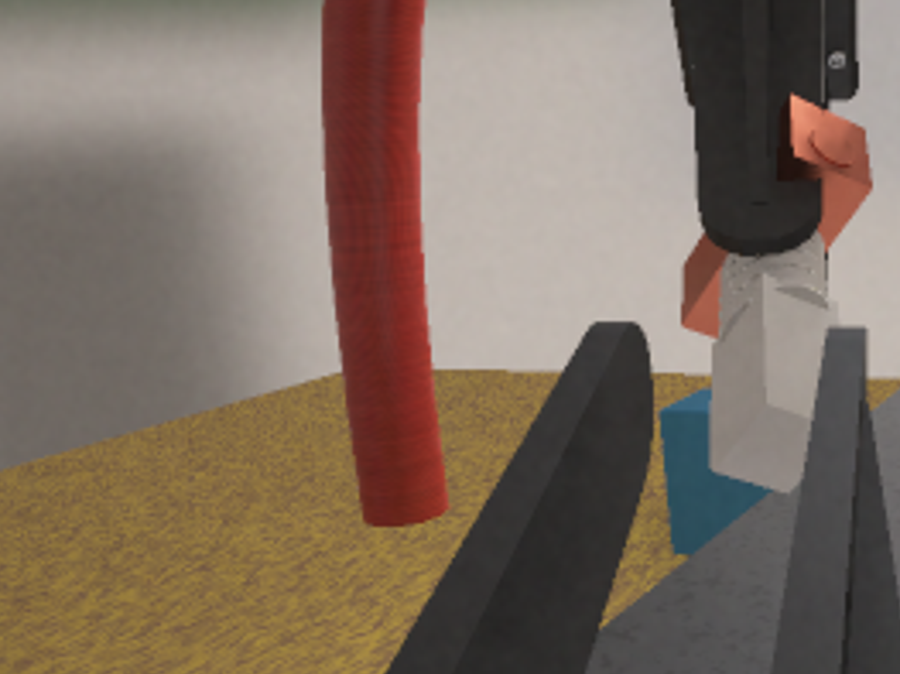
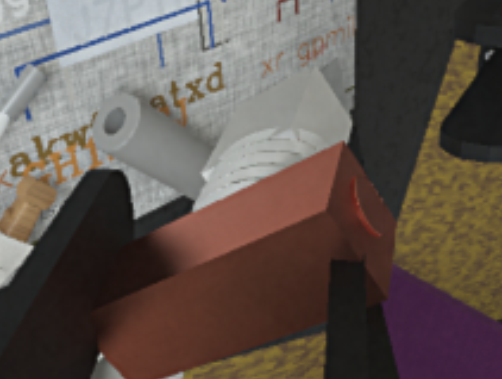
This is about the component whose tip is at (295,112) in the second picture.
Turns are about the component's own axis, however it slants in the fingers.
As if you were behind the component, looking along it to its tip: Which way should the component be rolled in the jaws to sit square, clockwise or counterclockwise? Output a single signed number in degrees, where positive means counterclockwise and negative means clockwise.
-32
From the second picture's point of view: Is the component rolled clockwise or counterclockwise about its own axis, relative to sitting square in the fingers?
counterclockwise
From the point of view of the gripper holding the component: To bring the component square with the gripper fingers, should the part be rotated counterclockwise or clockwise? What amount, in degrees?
32° clockwise
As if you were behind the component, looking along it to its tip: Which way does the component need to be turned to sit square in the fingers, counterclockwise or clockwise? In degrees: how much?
32° clockwise
